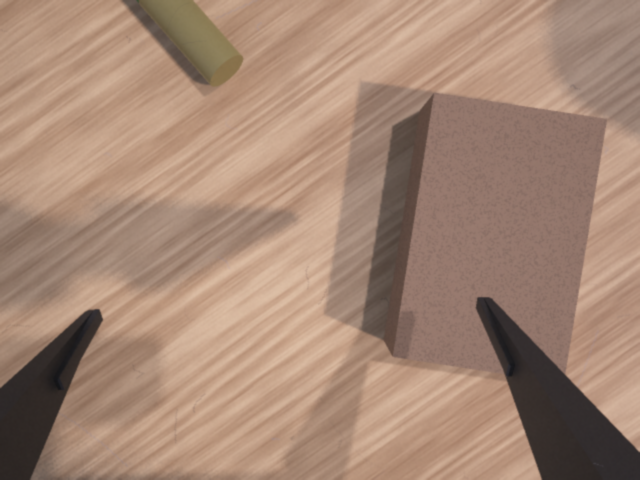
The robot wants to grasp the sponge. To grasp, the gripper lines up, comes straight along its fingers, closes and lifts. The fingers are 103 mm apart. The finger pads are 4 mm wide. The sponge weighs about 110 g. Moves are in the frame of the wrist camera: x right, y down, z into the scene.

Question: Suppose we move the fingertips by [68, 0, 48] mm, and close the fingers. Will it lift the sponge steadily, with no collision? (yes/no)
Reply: yes

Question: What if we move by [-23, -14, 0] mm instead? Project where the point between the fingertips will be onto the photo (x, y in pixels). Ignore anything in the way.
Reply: [204, 255]

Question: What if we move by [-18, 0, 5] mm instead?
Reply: [227, 306]

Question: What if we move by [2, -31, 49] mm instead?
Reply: [301, 206]

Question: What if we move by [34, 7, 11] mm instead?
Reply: [404, 326]

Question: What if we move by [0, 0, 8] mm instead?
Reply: [290, 304]

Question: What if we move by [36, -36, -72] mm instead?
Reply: [537, 106]

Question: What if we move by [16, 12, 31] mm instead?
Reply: [342, 330]
